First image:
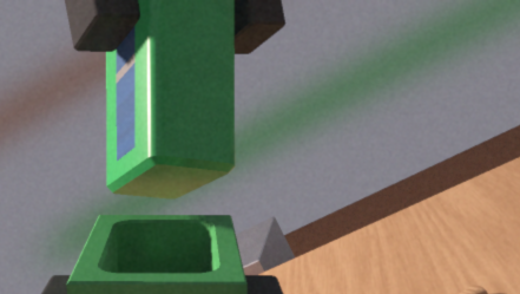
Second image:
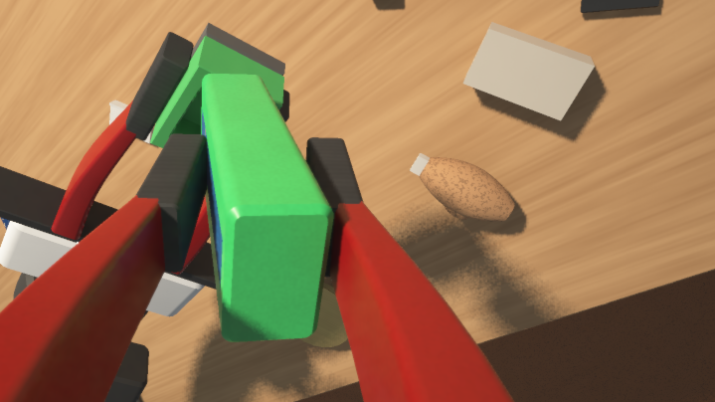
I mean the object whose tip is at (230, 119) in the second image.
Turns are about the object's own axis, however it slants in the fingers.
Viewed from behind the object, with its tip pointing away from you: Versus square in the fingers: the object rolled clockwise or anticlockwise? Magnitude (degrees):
Clockwise, 3°
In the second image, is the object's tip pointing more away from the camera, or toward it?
Away
